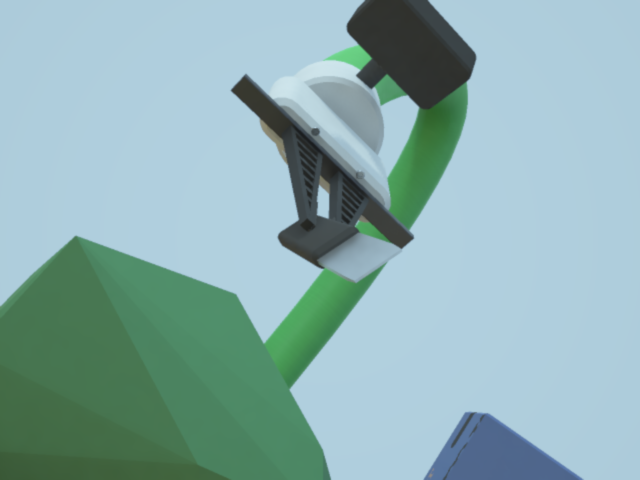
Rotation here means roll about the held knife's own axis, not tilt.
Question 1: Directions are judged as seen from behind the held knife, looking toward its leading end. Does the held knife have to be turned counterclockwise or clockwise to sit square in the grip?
Clockwise
